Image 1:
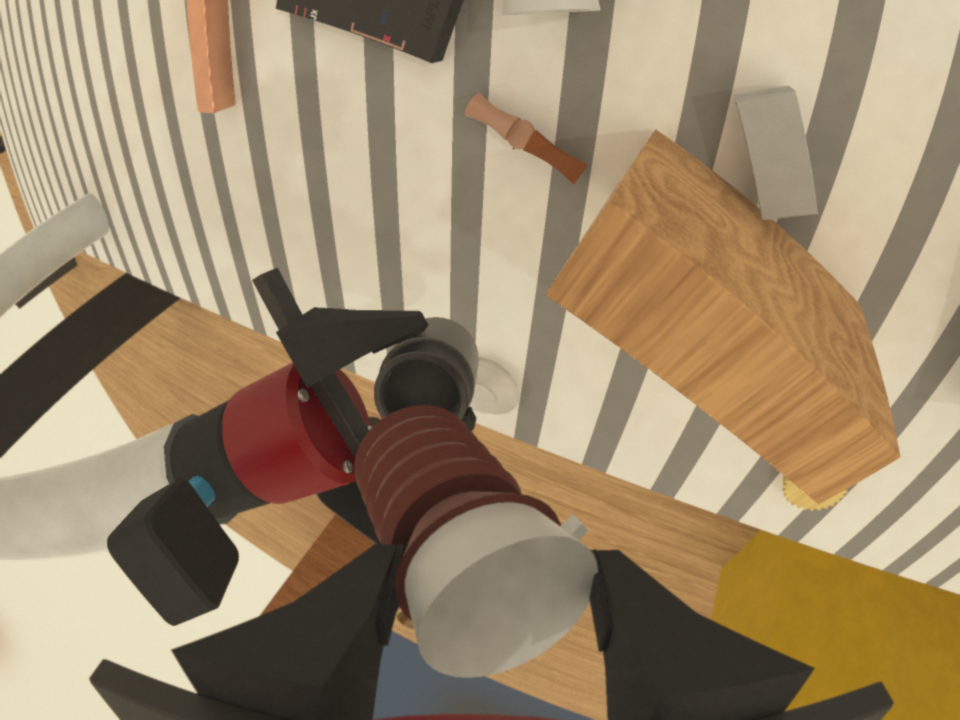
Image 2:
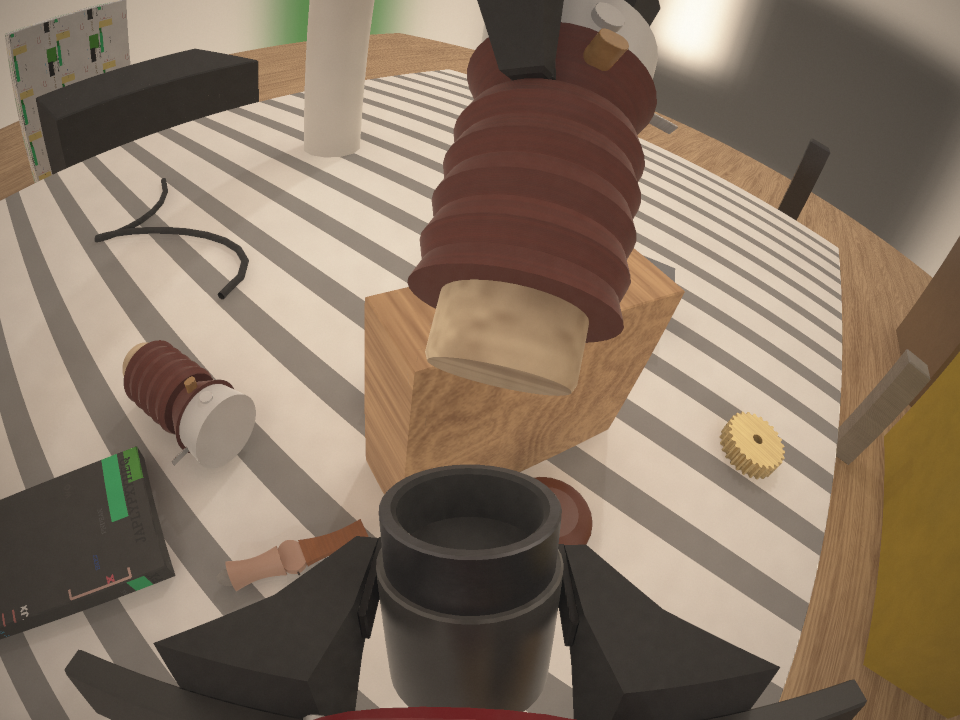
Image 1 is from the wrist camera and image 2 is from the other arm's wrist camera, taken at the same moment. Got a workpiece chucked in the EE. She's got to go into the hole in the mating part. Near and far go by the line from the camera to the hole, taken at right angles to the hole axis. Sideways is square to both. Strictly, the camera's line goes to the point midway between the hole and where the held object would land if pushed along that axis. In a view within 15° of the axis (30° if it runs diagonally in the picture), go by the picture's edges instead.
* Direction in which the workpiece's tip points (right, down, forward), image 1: [-0.39, -0.32, 0.86]
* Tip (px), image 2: [499, 377]
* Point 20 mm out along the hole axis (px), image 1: [409, 422]

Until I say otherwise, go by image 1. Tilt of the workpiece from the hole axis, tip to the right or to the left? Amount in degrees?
Left, 24.8°

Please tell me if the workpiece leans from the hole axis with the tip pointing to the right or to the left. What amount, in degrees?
Left, 24.8°
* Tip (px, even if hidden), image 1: [405, 444]
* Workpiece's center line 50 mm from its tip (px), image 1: [468, 546]
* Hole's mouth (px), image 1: [420, 397]
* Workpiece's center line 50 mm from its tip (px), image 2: [554, 123]
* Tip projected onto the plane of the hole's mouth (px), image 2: [494, 512]
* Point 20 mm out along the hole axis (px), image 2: [471, 398]
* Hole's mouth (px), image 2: [470, 503]
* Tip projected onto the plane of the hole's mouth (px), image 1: [418, 411]

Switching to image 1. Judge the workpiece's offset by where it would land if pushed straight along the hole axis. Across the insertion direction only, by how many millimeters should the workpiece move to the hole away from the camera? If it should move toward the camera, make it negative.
-5.2 mm

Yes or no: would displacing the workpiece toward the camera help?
Yes
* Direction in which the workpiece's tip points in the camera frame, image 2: [-0.23, 0.96, -0.15]

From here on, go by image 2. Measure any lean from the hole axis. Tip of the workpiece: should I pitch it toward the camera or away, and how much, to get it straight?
Away, 23.8°
